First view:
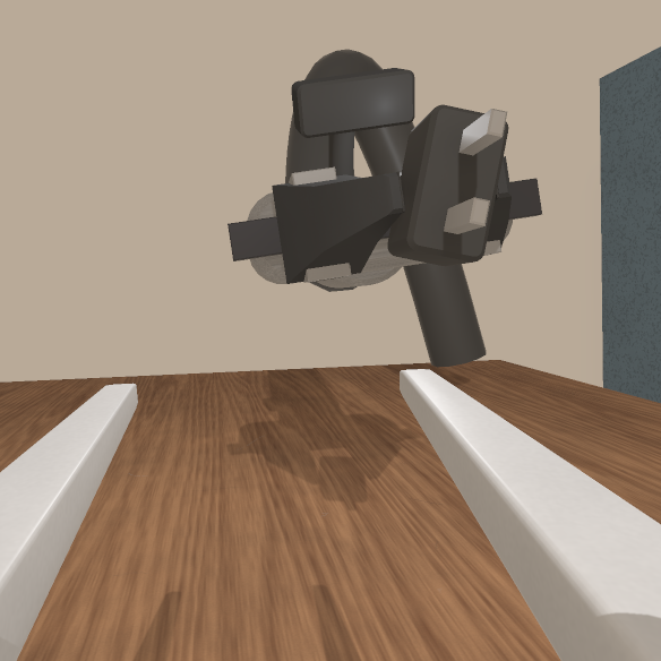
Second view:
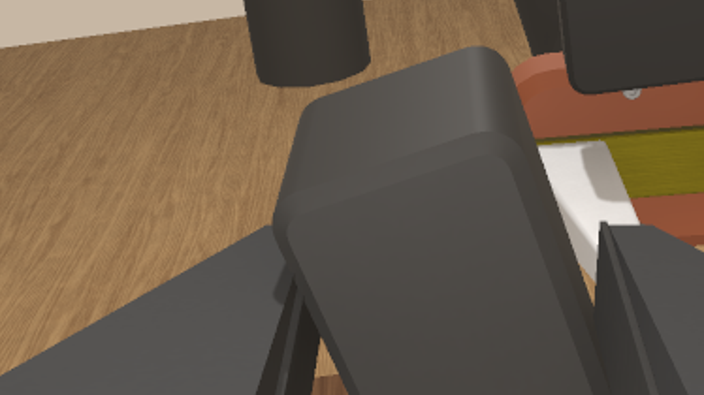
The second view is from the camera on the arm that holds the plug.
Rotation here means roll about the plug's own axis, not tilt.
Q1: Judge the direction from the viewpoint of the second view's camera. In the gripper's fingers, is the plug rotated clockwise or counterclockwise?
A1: Counterclockwise
